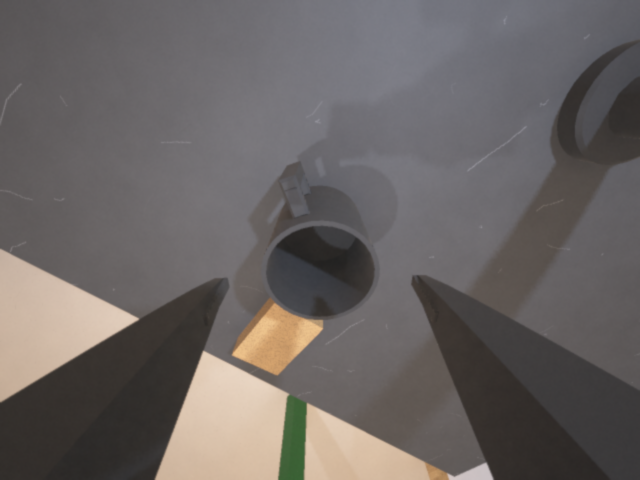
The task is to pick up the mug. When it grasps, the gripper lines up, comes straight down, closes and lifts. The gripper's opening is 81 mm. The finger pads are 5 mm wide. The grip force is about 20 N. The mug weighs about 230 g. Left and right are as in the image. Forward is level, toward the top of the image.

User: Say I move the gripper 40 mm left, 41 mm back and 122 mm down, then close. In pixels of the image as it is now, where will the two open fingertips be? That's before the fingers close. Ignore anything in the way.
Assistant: [233, 241] and [319, 239]

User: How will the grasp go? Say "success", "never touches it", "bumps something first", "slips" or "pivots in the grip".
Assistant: success

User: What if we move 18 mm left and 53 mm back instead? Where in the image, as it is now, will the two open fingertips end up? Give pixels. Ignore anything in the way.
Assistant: [210, 363] and [361, 360]

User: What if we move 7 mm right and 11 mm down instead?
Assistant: [249, 268] and [417, 266]
